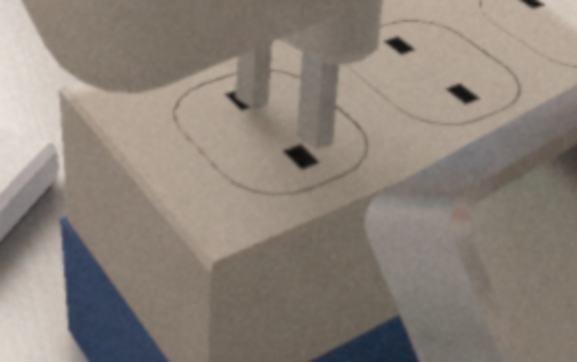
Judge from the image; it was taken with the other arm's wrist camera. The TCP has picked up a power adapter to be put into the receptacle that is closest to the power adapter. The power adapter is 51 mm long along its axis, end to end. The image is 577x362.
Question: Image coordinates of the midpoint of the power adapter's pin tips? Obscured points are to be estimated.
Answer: [282, 121]
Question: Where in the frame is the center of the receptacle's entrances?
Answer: [270, 127]
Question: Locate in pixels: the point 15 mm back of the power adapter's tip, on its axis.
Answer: [286, 50]
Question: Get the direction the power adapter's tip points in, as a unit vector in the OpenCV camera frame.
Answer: [-0.08, 0.95, 0.29]
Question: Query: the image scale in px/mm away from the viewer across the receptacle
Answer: 3.0
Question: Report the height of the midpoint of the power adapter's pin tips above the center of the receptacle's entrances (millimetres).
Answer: 3.9 mm
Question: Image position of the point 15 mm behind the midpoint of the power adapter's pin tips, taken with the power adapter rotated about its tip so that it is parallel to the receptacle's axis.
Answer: [286, 58]
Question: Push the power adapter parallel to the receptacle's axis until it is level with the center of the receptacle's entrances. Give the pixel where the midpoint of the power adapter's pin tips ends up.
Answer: [281, 137]
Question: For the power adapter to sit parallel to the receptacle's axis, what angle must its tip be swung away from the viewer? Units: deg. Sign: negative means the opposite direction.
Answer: 14
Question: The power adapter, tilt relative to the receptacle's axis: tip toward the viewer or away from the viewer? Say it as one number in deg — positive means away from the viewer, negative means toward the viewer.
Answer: -14
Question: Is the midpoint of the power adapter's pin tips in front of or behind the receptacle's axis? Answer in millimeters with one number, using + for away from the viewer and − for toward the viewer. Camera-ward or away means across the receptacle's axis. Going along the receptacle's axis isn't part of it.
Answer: -3.2
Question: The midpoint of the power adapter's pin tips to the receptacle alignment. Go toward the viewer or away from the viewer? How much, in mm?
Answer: away, 3.2 mm
